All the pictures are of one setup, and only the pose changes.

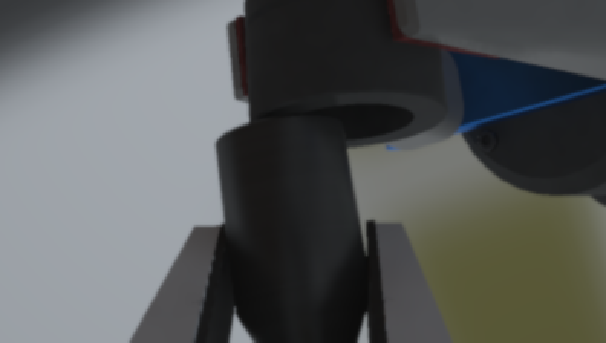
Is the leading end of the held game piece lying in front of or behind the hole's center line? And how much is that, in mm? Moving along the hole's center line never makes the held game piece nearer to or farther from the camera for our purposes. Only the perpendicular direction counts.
in front, 1.3 mm
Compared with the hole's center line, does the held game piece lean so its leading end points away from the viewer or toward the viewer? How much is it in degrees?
toward, 1°
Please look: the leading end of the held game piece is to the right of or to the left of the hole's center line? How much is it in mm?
left, 11.8 mm

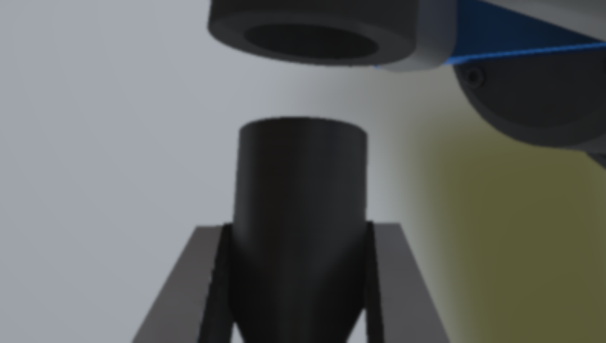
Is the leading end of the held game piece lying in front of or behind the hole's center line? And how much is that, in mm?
behind, 9.5 mm
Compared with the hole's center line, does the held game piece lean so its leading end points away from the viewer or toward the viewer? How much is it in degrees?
away, 4°
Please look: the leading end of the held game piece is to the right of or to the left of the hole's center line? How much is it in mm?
right, 0.3 mm

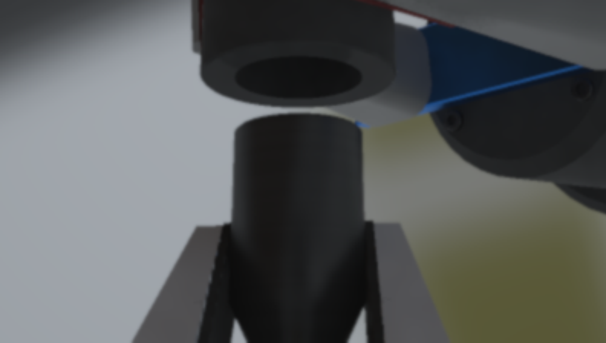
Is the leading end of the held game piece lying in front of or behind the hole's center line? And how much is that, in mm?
0.0 mm
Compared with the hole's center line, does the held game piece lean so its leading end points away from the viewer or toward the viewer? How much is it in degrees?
0°
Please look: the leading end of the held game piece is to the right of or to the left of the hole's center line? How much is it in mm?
0.0 mm
